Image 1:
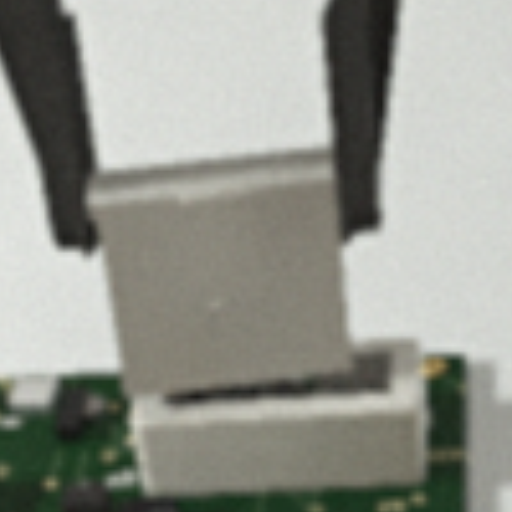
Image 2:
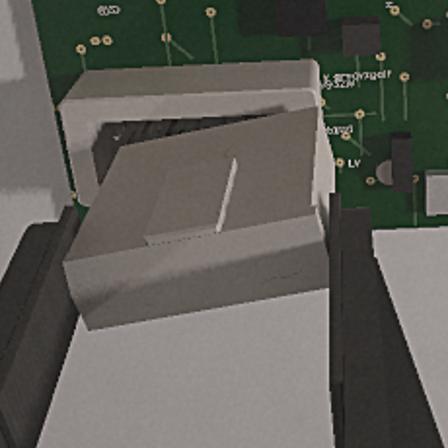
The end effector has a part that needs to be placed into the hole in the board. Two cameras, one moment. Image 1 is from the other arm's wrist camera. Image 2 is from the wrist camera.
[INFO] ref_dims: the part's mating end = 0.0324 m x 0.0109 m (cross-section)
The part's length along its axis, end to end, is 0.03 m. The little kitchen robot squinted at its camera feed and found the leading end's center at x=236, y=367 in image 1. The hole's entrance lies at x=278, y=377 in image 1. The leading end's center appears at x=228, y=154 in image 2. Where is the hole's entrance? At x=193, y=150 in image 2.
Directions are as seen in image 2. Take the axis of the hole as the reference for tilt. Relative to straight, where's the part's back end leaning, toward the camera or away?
It's leaning away from the camera.
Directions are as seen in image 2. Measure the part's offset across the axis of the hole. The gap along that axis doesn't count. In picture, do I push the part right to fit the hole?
No
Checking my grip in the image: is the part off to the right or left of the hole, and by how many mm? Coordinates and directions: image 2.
Right, 5.5 mm
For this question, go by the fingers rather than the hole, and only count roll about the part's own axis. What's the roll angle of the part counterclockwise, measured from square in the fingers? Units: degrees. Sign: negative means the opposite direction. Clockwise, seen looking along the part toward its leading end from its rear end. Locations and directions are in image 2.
10
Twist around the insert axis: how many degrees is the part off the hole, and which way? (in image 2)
10°, counterclockwise
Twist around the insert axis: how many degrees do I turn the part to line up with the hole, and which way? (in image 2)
10°, clockwise
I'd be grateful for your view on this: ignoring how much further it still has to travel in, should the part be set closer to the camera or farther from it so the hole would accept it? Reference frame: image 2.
farther
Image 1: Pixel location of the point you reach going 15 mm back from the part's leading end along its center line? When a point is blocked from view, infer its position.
x=225, y=273
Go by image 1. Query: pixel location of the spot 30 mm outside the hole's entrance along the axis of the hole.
x=252, y=191
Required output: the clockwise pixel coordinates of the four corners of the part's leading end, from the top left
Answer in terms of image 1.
x=123, y=363, x=343, y=336, x=352, y=371, x=125, y=400
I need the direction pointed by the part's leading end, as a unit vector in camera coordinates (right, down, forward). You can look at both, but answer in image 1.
[0.05, 0.83, 0.56]
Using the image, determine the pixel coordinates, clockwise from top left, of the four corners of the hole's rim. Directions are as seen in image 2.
x=86, y=122, x=293, y=112, x=298, y=176, x=98, y=185
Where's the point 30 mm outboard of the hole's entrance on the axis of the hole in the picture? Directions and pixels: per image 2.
x=156, y=256
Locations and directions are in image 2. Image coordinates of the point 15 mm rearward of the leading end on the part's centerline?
x=214, y=208
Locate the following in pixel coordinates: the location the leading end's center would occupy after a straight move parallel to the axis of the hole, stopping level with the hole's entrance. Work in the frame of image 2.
x=230, y=148
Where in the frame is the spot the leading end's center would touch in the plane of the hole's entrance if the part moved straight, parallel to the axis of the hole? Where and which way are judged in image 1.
x=238, y=379
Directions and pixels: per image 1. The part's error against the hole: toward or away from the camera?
Away
